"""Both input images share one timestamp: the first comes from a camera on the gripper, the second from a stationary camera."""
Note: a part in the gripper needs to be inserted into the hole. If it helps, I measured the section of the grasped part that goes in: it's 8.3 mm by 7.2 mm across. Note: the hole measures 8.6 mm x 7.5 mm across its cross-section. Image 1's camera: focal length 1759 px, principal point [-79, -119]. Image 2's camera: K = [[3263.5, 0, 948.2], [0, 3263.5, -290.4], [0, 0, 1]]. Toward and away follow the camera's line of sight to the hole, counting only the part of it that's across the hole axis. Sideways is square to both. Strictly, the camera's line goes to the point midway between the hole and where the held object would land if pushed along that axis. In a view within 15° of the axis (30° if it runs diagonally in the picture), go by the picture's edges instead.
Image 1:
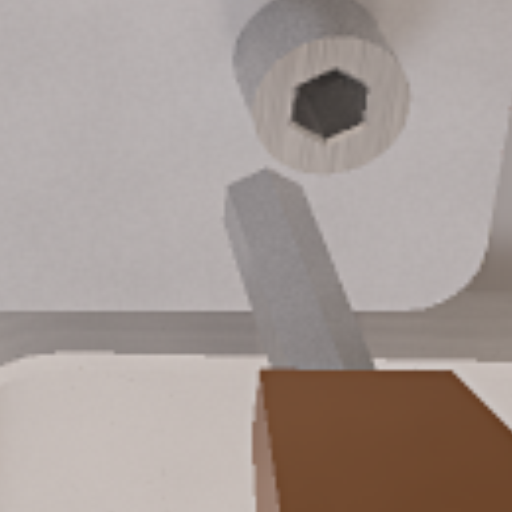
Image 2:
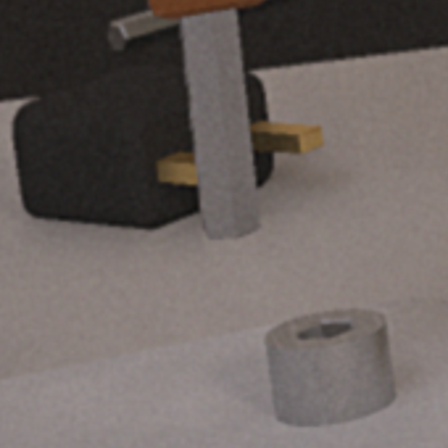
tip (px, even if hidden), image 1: [260, 200]
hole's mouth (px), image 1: [331, 106]
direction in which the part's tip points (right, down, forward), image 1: [-0.04, -0.43, 0.90]
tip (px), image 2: [232, 231]
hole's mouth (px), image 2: [325, 328]
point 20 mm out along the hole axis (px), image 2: [306, 188]
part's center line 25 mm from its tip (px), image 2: [211, 53]
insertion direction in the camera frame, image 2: [0.11, 0.99, 0.13]
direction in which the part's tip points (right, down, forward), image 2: [0.07, 0.98, 0.17]
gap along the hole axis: 16.2 mm
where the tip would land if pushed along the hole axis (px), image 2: [248, 346]
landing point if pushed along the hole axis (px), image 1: [229, 113]
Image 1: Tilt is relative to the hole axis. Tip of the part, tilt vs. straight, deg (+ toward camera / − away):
3°
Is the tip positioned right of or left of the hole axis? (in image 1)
left
